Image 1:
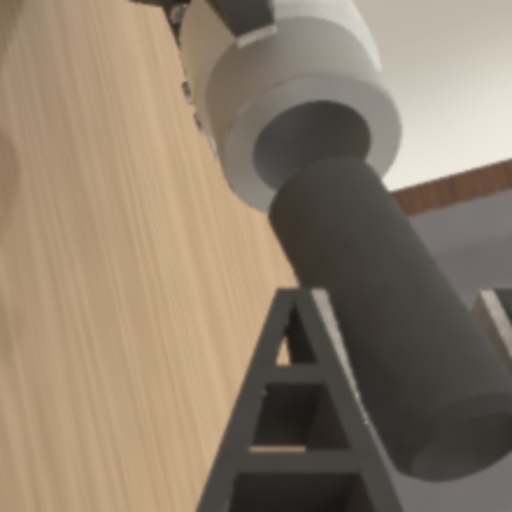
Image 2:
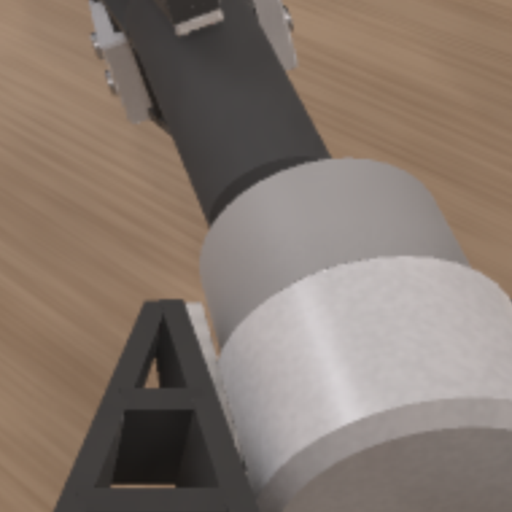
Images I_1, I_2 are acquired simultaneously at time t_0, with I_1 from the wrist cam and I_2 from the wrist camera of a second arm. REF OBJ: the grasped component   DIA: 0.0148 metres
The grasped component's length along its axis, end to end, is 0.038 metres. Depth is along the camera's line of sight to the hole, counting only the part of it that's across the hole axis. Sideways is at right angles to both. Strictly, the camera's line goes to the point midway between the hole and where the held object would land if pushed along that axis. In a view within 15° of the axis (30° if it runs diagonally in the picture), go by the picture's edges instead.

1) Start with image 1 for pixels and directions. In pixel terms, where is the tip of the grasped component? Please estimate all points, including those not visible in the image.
(319, 194)
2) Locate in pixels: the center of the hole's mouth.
(311, 150)
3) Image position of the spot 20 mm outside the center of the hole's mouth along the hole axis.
(351, 250)
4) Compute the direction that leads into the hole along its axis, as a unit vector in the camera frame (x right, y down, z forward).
[-0.04, -0.63, 0.77]
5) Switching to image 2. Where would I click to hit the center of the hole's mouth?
(316, 249)
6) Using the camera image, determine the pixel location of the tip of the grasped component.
(280, 215)
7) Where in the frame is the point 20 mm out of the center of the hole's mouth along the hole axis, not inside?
(270, 134)
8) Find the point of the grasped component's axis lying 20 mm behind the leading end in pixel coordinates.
(222, 93)
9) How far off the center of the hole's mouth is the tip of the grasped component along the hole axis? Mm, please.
6.7 mm
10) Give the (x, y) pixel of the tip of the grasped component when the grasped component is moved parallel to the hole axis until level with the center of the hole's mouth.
(295, 256)
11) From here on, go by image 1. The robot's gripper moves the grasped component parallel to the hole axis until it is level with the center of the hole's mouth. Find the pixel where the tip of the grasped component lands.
(307, 163)
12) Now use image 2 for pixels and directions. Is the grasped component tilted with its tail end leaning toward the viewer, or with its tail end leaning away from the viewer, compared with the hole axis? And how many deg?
10° toward
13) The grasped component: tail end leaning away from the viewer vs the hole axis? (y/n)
No
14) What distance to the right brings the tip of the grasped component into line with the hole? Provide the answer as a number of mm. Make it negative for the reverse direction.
2.2
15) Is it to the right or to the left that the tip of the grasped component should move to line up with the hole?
Right
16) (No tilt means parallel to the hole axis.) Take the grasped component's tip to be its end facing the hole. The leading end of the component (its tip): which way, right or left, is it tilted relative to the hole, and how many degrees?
Right, 3°
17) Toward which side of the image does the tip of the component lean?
Right
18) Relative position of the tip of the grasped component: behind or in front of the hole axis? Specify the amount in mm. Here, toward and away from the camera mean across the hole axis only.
0.0 mm
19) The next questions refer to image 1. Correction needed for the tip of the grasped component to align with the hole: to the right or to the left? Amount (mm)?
1.1 mm right
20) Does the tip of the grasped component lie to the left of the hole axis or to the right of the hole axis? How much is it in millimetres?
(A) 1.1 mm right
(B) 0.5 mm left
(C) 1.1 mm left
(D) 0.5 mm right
C
